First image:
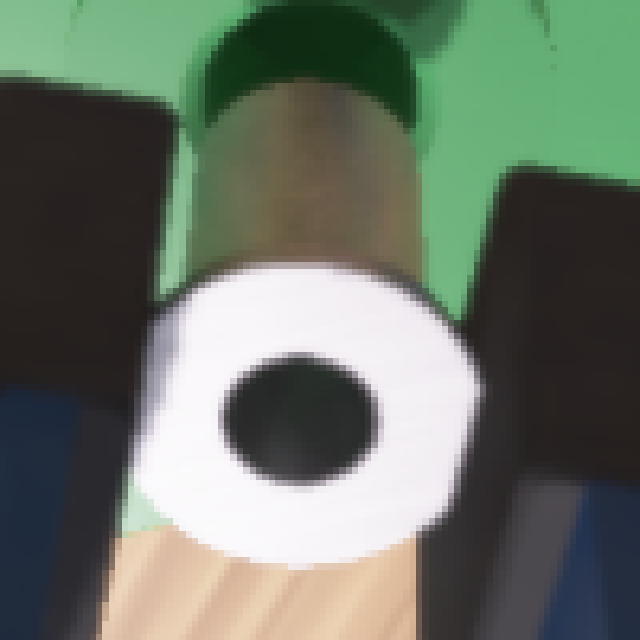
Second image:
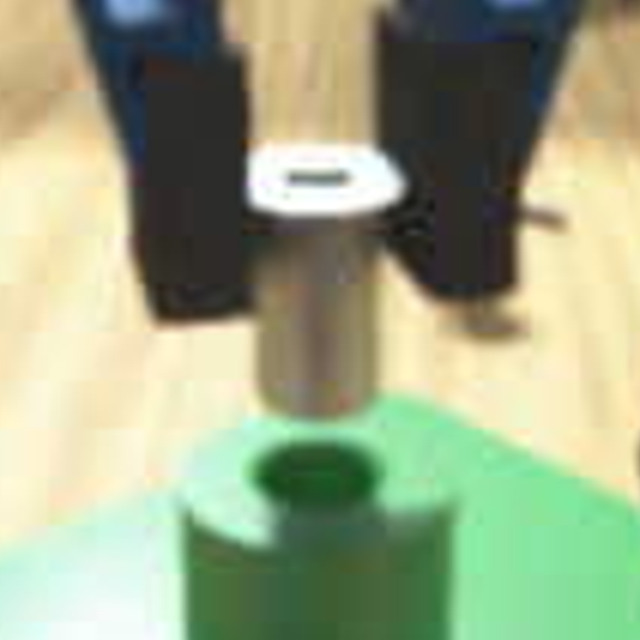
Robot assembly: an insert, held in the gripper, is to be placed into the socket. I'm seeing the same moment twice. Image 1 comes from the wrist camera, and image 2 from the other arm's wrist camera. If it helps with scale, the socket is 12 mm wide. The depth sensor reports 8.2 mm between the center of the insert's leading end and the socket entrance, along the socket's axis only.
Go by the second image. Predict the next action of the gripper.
It's lined up and straight, so guide it straight in.
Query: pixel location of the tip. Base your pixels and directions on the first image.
[307, 182]
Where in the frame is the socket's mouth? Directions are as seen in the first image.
[310, 107]
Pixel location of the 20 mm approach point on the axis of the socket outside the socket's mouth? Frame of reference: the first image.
[303, 302]
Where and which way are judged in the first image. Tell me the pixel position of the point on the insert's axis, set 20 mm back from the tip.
[300, 402]
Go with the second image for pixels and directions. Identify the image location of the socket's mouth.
[317, 472]
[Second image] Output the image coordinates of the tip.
[317, 394]
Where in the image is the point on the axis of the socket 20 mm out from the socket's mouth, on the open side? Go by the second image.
[318, 279]
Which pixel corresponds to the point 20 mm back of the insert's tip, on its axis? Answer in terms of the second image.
[317, 193]
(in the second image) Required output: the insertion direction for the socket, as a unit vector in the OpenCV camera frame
[-0.01, 0.93, 0.37]
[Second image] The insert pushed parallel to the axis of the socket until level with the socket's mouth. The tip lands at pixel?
[317, 471]
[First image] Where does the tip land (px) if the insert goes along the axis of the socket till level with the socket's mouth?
[309, 108]
